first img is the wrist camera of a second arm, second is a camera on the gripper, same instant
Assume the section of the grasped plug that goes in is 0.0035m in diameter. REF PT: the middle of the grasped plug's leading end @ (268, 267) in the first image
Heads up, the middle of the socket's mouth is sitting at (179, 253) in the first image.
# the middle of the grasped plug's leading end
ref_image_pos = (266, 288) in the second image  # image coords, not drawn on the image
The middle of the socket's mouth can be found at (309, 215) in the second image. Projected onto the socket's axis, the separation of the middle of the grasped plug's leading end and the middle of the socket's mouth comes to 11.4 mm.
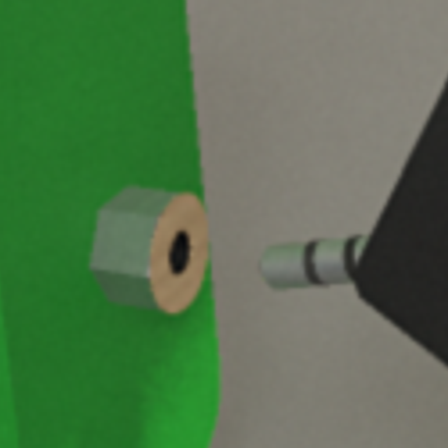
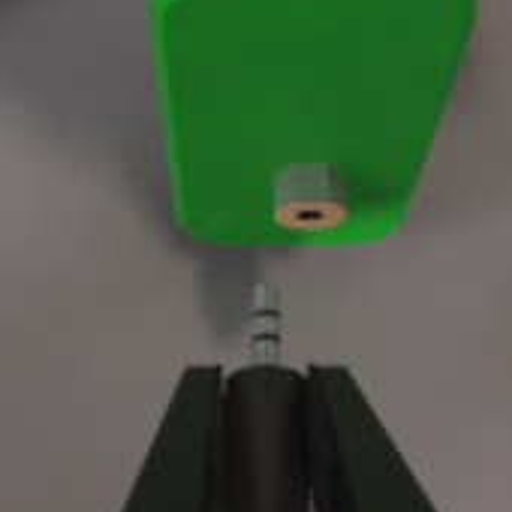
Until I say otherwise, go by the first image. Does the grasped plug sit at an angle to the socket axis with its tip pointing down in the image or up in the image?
Down

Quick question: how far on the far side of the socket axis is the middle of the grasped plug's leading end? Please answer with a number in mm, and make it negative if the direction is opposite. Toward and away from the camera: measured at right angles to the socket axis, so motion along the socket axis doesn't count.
-7

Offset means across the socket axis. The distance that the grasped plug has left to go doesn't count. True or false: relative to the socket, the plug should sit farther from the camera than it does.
True

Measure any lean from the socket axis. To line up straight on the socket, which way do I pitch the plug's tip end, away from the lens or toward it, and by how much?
Toward the lens, 7°

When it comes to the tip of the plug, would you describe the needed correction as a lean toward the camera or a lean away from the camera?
Toward

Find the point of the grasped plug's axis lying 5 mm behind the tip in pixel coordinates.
(324, 262)

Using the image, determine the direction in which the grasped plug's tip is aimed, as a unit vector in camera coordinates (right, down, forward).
[-0.80, 0.16, 0.58]

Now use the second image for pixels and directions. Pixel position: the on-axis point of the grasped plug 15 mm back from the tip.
(266, 391)

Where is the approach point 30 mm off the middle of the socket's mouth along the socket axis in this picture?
(314, 434)

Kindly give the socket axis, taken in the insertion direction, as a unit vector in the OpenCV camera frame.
[0.00, -0.90, 0.44]

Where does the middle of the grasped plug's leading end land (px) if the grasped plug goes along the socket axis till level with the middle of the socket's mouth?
(265, 206)

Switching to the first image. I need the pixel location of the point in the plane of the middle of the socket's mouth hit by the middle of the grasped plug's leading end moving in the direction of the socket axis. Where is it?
(139, 247)

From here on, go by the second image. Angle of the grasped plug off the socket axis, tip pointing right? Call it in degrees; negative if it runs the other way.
0
